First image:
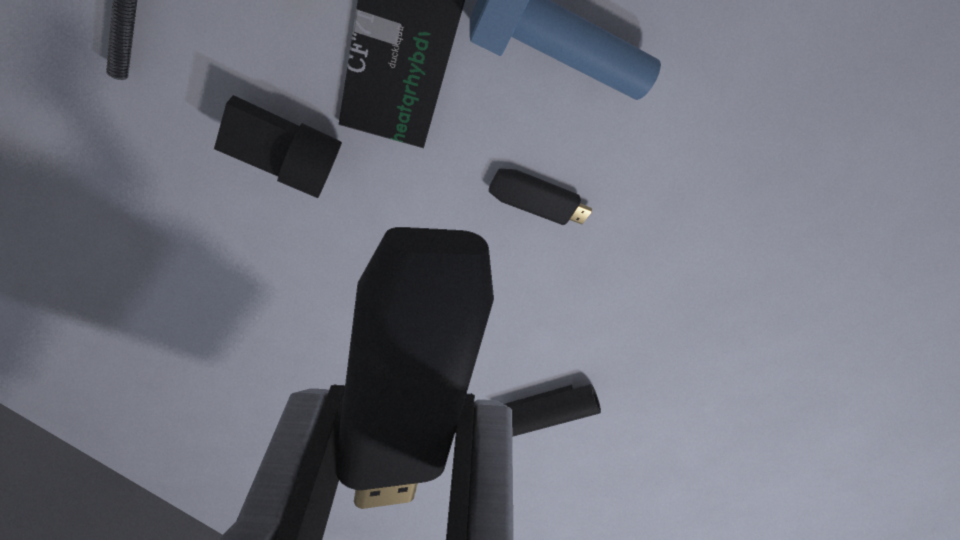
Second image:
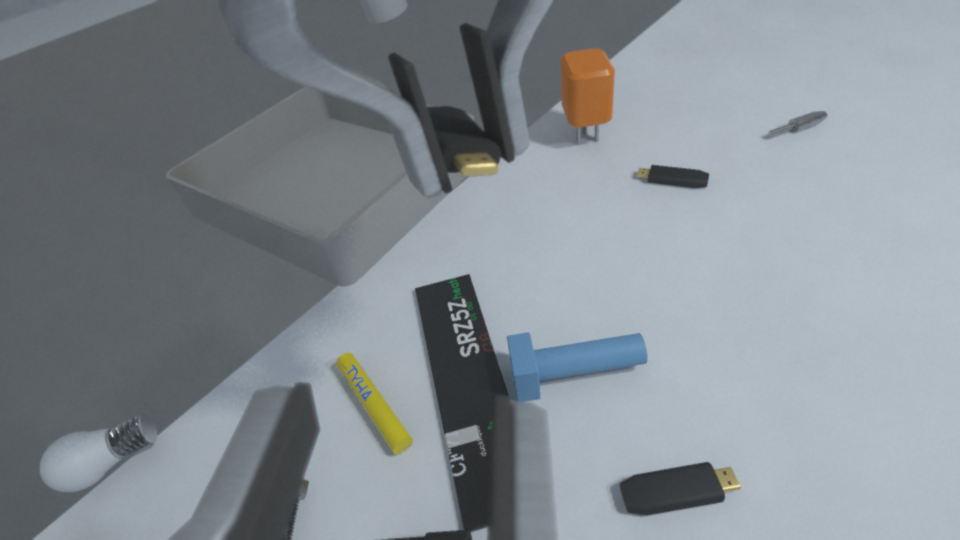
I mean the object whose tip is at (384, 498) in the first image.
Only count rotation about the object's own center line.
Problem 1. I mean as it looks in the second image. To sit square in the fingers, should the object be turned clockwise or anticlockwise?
anticlockwise

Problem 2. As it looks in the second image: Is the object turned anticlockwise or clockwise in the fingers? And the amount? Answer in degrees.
19° clockwise

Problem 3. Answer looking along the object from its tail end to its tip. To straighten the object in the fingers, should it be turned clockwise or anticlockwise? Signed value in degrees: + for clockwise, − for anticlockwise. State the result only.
19

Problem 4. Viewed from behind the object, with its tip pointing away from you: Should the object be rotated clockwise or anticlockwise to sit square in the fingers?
clockwise
